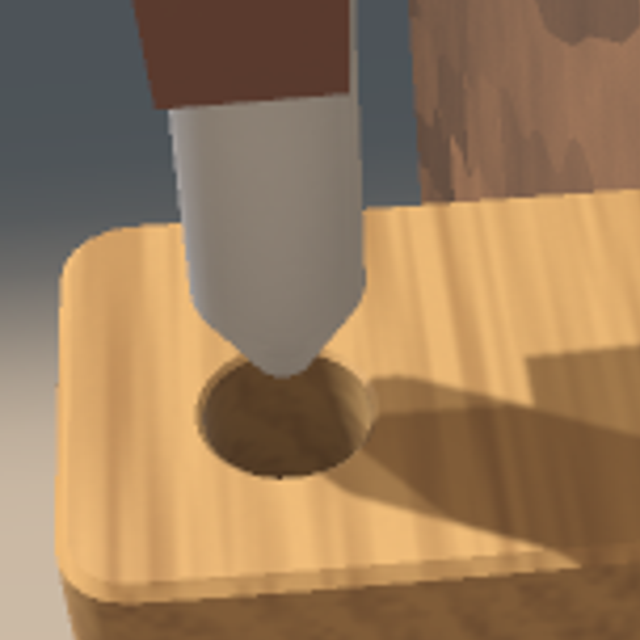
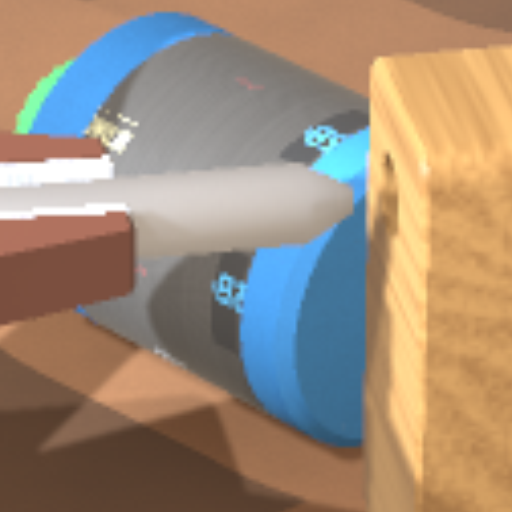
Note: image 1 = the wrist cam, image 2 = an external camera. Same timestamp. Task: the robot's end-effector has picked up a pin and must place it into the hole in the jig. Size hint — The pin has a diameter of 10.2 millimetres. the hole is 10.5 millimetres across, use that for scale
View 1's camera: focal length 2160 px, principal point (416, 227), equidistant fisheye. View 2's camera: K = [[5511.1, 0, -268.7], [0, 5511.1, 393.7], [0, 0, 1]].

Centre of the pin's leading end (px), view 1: (283, 355)
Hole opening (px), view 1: (287, 409)
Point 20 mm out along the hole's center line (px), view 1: (267, 163)
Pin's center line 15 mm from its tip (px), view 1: (268, 166)
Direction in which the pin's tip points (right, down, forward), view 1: [0.01, 0.73, 0.68]
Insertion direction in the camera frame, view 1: [0.01, 0.73, 0.68]
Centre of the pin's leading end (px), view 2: (351, 199)
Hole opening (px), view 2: (389, 195)
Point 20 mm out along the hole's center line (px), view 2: (229, 209)
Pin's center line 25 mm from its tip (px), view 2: (151, 216)
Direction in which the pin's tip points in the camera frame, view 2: [0.99, -0.09, 0.07]
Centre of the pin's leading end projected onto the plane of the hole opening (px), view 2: (389, 196)
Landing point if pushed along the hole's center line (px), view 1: (287, 409)
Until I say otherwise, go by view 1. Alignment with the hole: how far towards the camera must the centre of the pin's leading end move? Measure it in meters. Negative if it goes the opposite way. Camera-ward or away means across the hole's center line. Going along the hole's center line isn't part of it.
0.000
